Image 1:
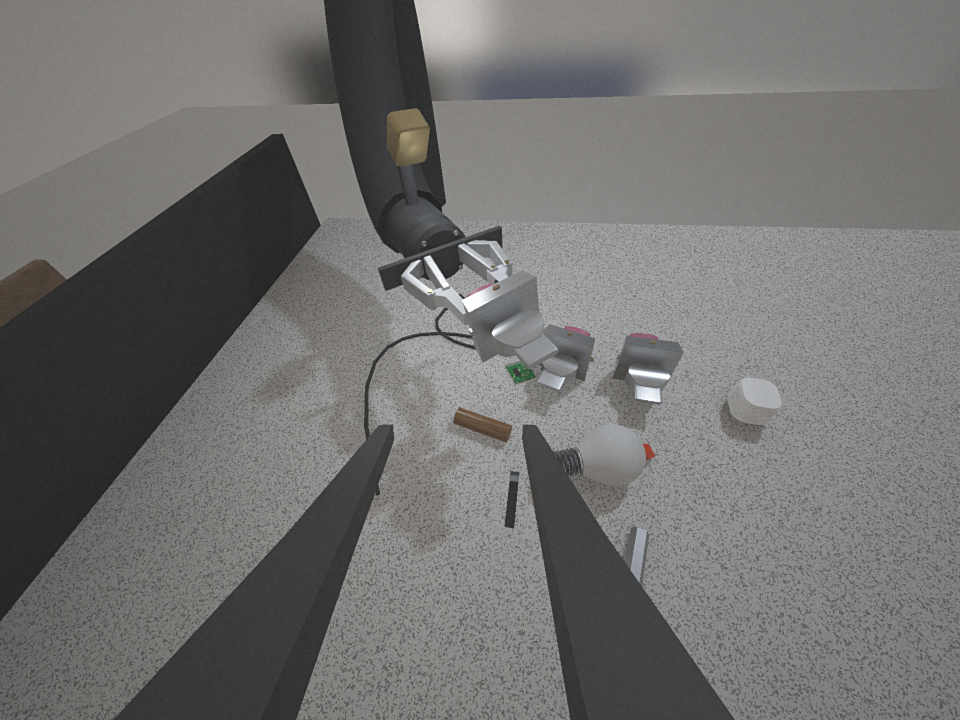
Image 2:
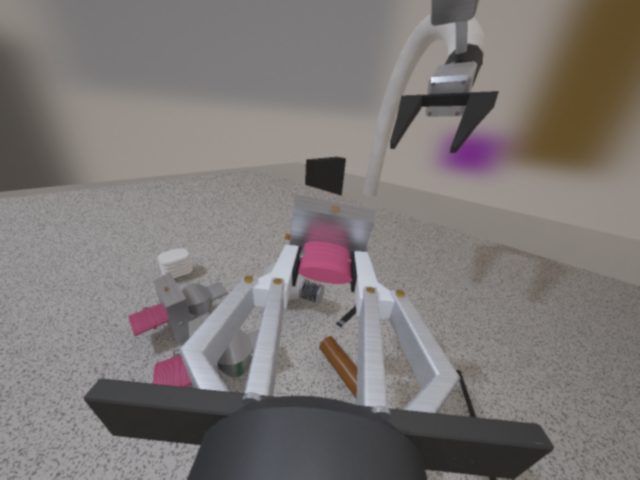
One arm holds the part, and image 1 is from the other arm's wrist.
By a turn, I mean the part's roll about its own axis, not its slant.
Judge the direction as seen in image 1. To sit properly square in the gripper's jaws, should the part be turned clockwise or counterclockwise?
clockwise

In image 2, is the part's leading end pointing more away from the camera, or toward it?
away

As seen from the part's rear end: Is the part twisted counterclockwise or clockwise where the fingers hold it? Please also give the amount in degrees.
clockwise, 6.1°

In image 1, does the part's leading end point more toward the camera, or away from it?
toward

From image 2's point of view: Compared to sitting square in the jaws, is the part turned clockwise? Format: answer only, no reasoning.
yes
